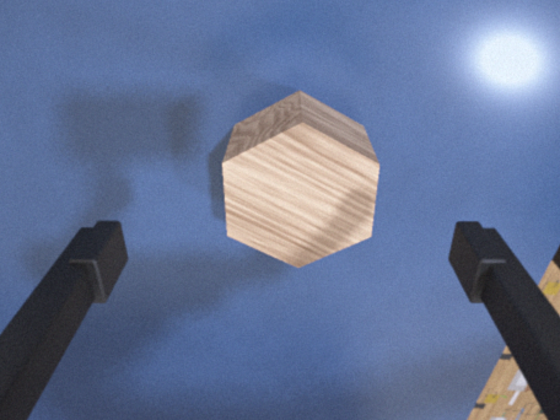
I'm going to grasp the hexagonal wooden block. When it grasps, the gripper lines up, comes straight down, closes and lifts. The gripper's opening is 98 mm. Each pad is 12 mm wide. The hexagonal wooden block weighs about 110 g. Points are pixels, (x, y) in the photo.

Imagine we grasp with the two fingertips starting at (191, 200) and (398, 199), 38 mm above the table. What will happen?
It's held firmly, and lifts cleanly.
